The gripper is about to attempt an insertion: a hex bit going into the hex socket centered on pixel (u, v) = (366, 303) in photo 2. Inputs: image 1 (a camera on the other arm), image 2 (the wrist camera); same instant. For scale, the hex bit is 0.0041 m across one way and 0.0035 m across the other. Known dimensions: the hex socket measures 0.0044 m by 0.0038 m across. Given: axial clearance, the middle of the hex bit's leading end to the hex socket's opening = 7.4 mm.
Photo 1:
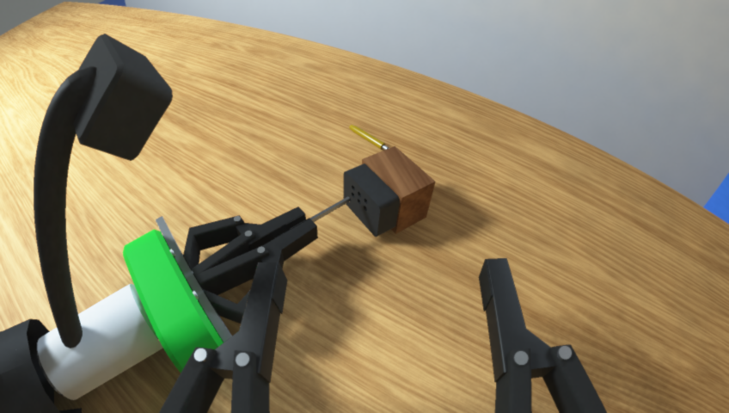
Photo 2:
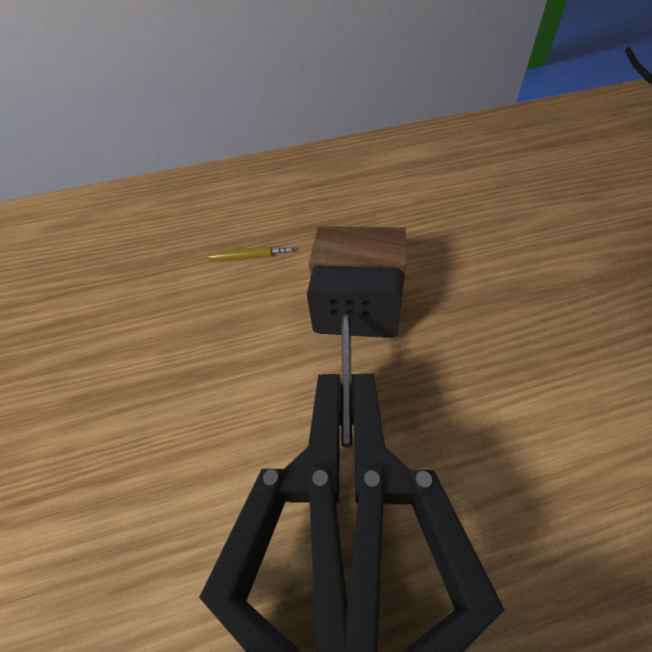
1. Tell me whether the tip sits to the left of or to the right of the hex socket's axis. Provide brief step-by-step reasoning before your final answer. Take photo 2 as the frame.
Tip at (346, 316), hex socket at (366, 303)
Gap along the axis ≈ 7.4 mm
Pushed straight in, it lands at (347, 304)
Its miss has a component of 19.0 px to the left
Scale that way ≈ 2.17 px/mm
Offset = 19.0 / 2.17 = 8.8 mm
Answer: left
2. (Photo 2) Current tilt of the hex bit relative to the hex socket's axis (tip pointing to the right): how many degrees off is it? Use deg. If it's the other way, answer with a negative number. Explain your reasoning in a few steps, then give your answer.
Tip at (346, 316)
50 mm back along its center line: (346, 420)
If it were straight, that would be at (332, 420)
The difference has a component of 14.0 px to the right
At about 2.78 px/mm, that's 14.0 / 2.78 = 5.0 mm
Its back end leans asin(5.0 / 50) = 6° that way, so its tip points to the left
Answer: -6
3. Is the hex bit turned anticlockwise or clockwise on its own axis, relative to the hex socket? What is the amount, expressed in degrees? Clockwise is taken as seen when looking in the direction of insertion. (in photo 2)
Unclear from this view: somewhere between 30 deg clockwise and 9 deg anticlockwise. A closer look or another angle would help.
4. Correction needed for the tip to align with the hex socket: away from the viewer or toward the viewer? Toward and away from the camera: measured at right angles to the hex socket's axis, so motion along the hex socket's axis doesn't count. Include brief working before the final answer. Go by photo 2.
Photo 2: tip at (346, 316), hex socket at (366, 303)
Photo 1: tip at (349, 198), hex socket at (365, 201)
Let g be the gap along the axis, d the offset away from photo 2's camera, and s the offset to the right in photo 2
s ≈ -8.8 mm
In photo 2 it looks 6.6 mm out along the axis: 0.72 g + 0.69 d + 0.03 s = 6.6
In photo 1 it looks -6.3 mm across the axis (down is positive): 0.54 d + 0.84 s = -6.3
Solving: g = 7.6 mm, d = 2.0 mm
Answer: toward
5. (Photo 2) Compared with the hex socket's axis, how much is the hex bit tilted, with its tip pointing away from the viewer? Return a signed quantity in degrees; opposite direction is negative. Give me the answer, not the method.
1
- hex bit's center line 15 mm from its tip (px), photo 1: (331, 208)
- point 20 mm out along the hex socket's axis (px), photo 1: (340, 213)
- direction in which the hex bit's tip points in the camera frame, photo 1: [0.76, -0.45, 0.47]
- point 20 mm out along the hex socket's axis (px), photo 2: (364, 337)
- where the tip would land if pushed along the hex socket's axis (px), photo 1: (358, 194)
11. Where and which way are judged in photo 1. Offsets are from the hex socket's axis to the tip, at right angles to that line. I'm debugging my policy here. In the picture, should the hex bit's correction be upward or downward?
Downward
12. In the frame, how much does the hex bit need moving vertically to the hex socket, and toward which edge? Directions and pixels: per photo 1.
6.2 mm, toward the bottom edge
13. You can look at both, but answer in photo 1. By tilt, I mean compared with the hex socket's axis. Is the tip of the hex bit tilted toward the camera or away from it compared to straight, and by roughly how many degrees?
Away from the camera, 4°
